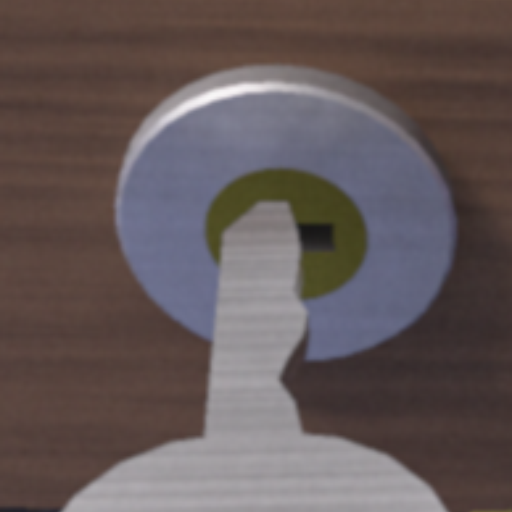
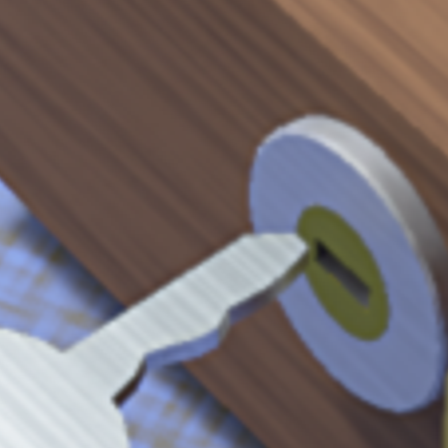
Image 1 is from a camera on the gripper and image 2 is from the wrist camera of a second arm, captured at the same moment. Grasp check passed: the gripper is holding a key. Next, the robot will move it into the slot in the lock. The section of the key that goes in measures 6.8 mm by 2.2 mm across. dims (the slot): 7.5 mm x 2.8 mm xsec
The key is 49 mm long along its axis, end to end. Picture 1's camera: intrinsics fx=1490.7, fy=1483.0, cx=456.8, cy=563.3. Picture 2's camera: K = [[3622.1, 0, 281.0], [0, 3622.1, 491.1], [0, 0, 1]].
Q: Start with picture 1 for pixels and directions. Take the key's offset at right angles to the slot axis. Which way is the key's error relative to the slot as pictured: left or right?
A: Left

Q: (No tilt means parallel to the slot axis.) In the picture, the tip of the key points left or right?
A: left

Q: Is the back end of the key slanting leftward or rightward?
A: It slants rightward.

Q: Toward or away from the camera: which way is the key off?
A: Toward the camera

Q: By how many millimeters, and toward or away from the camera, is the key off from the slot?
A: 5 mm toward the camera.

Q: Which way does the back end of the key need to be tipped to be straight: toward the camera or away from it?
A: The back end needs to be tipped toward the camera.
